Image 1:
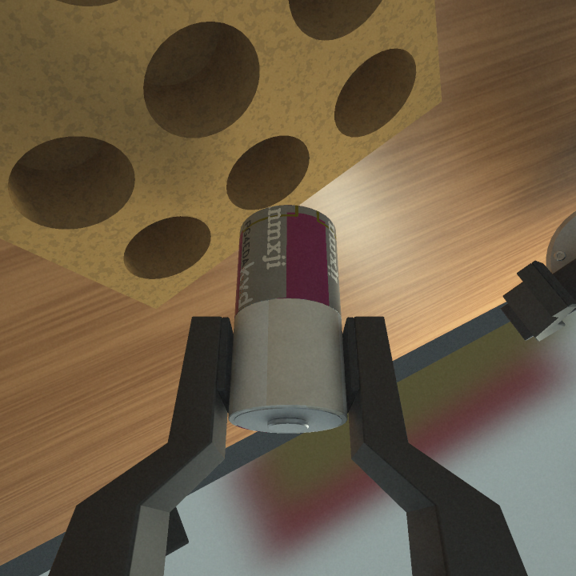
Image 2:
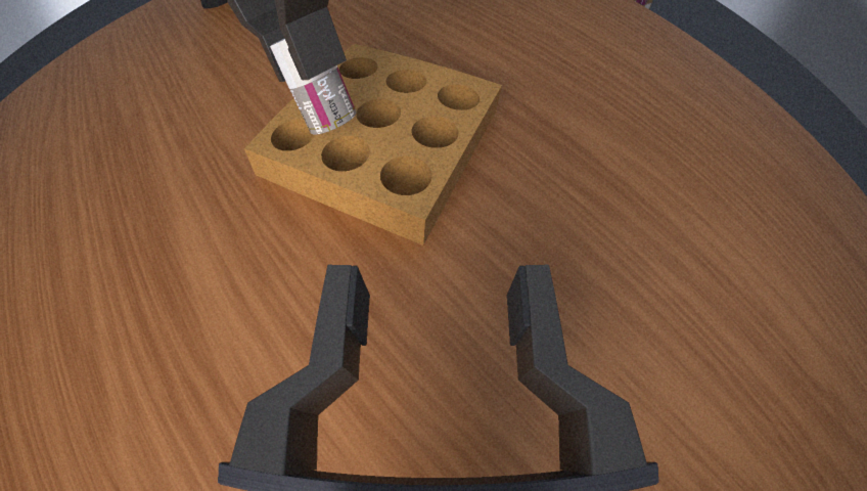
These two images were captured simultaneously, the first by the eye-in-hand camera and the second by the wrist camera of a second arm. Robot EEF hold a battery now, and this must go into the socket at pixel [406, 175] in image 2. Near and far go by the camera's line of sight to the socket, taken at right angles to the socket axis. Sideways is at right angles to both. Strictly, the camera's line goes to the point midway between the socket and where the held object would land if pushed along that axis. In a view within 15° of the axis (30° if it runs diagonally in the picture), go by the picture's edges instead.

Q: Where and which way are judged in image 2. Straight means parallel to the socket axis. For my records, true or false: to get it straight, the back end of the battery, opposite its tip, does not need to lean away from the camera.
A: True
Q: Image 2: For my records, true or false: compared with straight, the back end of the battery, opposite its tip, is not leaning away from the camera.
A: False
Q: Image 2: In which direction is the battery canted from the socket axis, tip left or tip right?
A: right
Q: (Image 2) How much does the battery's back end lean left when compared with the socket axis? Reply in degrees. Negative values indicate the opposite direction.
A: 16
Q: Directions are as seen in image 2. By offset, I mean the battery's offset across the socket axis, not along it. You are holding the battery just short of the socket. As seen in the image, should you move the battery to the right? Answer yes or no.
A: Yes
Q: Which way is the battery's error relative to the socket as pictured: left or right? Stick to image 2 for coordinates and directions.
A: Left
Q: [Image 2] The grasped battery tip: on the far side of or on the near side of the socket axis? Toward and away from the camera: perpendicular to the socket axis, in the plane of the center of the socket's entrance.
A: far side
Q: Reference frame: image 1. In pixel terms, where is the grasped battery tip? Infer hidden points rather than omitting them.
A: (288, 234)
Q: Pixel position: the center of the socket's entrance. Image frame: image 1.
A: (375, 96)
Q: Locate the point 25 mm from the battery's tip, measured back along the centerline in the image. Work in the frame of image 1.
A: (288, 318)
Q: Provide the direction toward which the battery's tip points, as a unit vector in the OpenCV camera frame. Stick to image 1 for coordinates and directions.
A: [0.00, -0.87, 0.48]
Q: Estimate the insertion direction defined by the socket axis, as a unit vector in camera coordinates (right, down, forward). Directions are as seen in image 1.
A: [-0.47, -0.76, 0.45]
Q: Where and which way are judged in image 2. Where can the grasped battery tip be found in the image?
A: (333, 122)
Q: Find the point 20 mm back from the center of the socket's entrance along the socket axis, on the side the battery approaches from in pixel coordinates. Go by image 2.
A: (406, 148)
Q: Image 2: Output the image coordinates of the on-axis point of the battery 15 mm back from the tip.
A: (322, 96)
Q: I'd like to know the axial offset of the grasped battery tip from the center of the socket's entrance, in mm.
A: 20.5
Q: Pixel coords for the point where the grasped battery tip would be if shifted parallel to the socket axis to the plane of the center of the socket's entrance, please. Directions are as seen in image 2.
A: (338, 149)
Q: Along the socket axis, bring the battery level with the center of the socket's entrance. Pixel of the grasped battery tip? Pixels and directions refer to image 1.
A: (254, 184)
